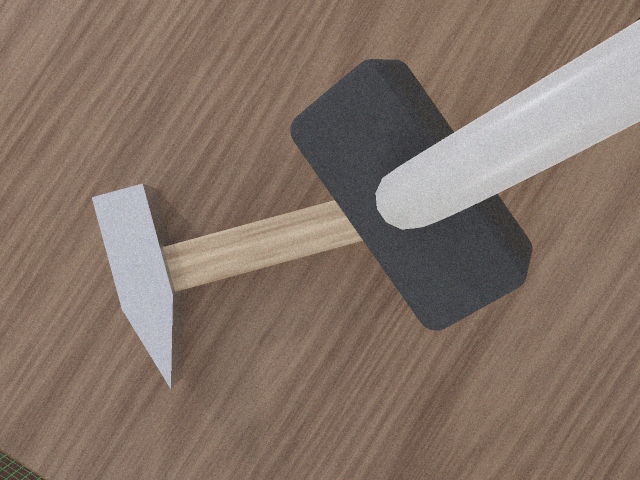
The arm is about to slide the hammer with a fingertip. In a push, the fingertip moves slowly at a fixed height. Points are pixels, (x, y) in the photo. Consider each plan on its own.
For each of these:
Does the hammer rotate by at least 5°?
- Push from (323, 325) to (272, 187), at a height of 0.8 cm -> Yes
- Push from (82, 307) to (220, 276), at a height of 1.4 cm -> Yes
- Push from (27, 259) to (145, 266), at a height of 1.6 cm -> No
